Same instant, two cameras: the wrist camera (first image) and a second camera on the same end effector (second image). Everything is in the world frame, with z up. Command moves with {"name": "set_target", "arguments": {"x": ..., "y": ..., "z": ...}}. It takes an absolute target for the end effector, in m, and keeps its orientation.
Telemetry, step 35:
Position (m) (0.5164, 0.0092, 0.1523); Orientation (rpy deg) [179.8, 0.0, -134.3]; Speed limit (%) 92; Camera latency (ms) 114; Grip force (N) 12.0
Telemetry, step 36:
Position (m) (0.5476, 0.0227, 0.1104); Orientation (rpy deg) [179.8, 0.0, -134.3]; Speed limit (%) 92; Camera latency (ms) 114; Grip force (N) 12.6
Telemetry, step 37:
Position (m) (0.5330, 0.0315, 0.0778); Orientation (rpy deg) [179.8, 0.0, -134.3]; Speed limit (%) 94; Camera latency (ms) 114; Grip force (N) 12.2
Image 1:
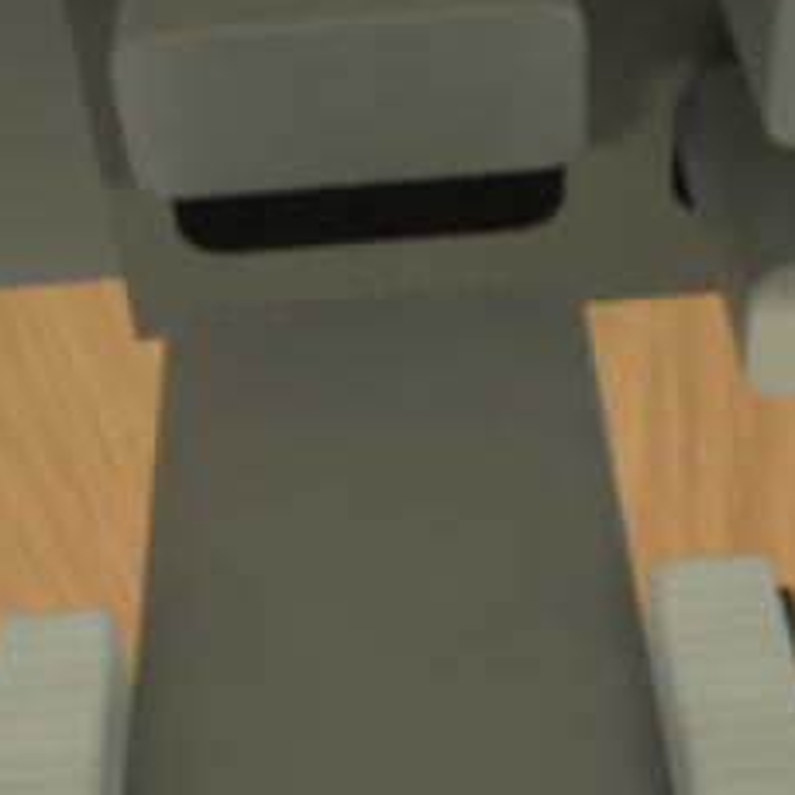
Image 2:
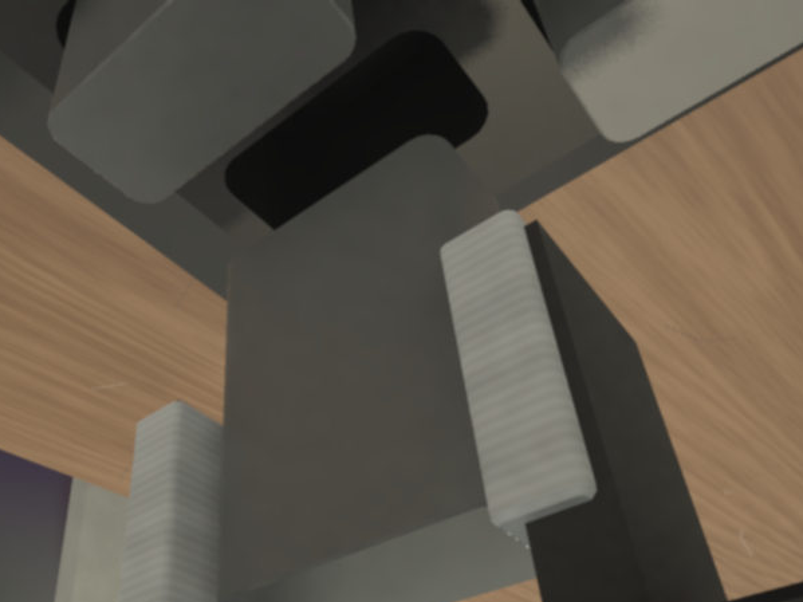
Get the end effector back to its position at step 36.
{"name": "set_target", "arguments": {"x": 0.5476, "y": 0.0227, "z": 0.1104}}

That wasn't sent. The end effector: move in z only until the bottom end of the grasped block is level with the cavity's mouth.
{"name": "set_target", "arguments": {"x": 0.5330, "y": 0.0315, "z": 0.0607}}
